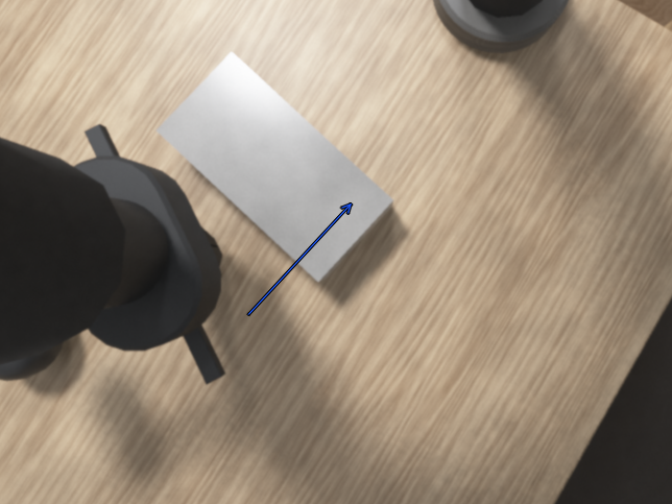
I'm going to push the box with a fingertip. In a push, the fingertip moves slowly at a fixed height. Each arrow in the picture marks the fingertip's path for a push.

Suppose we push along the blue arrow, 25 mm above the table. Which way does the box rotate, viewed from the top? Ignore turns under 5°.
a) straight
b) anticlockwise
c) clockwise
b
